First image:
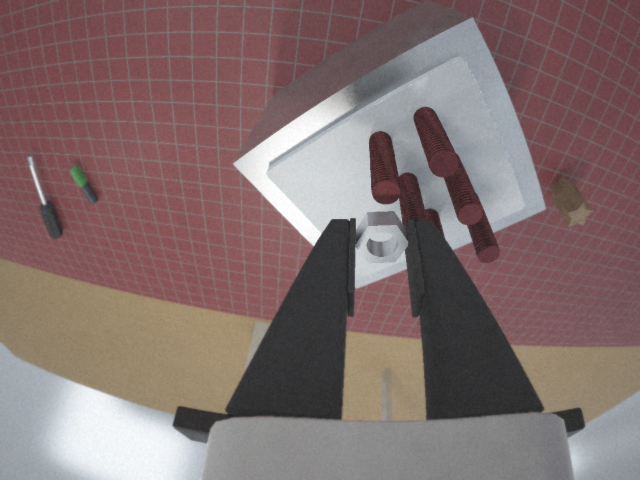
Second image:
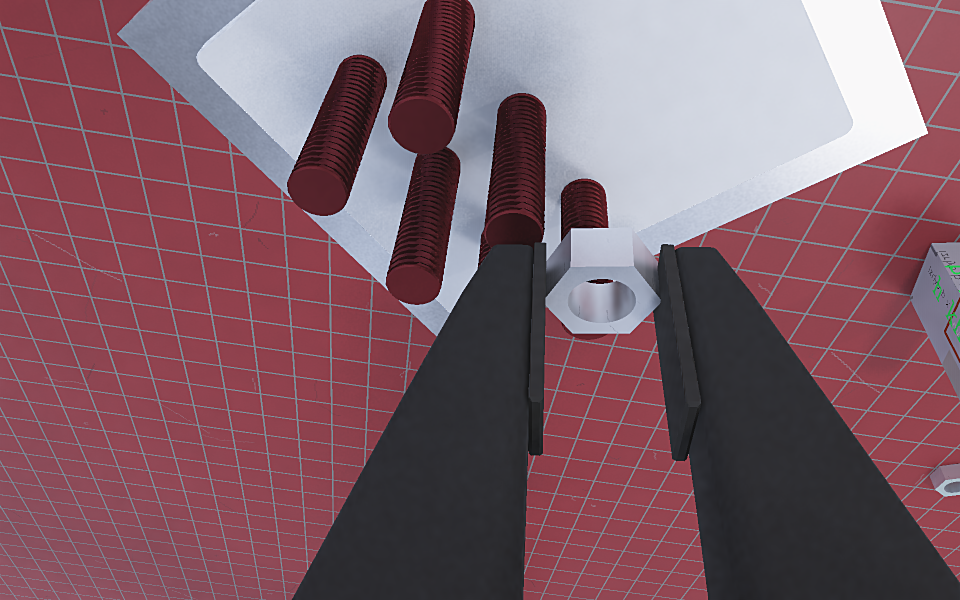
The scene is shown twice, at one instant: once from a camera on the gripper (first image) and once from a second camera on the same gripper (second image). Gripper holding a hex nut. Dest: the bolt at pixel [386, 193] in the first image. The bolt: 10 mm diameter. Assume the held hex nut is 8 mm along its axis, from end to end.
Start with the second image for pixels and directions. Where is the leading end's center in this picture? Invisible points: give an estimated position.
(600, 262)
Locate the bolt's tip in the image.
(588, 322)
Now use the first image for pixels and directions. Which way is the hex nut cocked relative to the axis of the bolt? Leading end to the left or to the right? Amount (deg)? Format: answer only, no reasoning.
2° left
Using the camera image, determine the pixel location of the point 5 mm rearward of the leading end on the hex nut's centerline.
(381, 238)
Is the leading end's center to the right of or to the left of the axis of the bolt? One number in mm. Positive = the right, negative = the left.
-3.0
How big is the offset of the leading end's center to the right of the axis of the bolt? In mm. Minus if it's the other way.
-3.0
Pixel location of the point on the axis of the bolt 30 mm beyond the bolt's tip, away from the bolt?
(392, 260)
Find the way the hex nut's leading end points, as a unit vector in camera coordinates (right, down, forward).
[0.06, -0.63, 0.78]
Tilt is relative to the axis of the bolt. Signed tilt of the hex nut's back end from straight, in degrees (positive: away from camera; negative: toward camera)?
-5°
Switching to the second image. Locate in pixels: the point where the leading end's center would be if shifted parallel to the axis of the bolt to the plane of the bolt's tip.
(600, 258)
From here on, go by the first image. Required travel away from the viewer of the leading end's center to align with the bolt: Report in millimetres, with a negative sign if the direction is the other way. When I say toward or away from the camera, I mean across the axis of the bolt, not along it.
-14.9
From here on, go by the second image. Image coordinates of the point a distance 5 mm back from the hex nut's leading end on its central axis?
(601, 285)
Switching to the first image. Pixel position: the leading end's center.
(380, 229)
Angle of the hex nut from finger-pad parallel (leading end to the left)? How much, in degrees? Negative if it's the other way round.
1
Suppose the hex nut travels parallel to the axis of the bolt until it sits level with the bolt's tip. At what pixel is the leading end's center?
(380, 228)
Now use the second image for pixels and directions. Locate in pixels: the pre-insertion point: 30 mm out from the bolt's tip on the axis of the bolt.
(594, 466)
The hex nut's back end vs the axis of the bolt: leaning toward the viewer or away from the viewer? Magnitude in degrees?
5° away
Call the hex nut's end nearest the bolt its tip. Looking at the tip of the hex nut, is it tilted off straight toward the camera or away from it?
Toward
